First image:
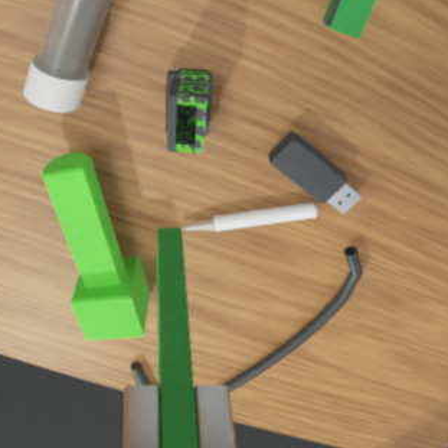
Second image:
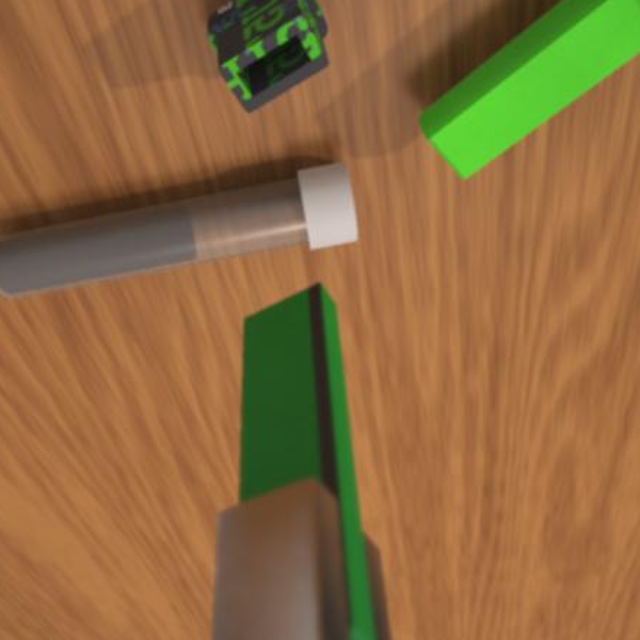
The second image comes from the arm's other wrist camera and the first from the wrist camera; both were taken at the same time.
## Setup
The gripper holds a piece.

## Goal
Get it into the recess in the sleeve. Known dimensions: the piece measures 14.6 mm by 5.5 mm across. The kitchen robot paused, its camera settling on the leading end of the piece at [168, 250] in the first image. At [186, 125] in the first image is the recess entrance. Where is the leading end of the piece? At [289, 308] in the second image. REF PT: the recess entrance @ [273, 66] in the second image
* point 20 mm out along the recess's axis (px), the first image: [183, 150]
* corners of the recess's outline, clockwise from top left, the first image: [176, 104], [197, 105], [195, 145], [175, 144]
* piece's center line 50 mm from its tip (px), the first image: [176, 431]
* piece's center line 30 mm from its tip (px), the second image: [295, 444]
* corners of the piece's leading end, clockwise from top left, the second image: [249, 316], [318, 283], [329, 300], [262, 331]
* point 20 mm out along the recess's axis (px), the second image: [281, 110]
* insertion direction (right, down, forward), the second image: [-0.07, -0.74, 0.67]
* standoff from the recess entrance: 79.1 mm
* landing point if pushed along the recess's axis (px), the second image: [256, 79]
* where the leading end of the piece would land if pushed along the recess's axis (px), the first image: [185, 112]

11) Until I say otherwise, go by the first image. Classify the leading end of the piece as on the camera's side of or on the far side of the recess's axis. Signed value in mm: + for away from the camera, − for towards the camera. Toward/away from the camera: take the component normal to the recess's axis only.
-4.9

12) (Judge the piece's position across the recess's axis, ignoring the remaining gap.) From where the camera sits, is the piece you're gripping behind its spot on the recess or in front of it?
In front

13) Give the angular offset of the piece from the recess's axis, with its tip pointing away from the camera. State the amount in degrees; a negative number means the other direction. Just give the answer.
2

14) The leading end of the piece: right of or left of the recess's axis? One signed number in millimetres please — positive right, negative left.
-0.8

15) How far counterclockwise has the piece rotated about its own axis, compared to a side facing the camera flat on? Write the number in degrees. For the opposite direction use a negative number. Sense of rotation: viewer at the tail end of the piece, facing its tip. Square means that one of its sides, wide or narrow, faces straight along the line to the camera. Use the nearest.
-4

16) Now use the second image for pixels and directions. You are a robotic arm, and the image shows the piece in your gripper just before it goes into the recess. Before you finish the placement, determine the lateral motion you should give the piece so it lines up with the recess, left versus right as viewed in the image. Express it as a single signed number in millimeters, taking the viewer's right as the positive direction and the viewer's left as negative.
+4.4 mm

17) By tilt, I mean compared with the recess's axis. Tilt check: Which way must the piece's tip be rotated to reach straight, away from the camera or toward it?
The tip must be rotated 5° toward the camera.

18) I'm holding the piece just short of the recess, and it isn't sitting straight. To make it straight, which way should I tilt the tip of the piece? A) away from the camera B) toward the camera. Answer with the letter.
B
